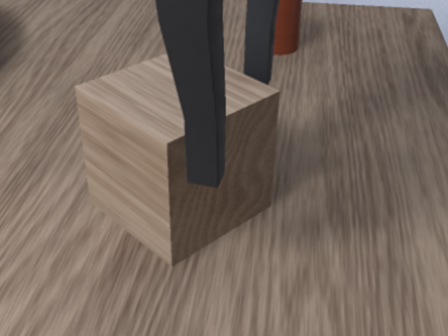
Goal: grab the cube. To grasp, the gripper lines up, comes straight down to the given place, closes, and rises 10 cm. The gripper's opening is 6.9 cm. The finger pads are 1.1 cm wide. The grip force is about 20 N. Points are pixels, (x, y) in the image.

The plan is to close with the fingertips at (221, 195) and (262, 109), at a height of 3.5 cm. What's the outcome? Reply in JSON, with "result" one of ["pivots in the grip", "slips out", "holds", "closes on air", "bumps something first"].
{"result": "slips out"}
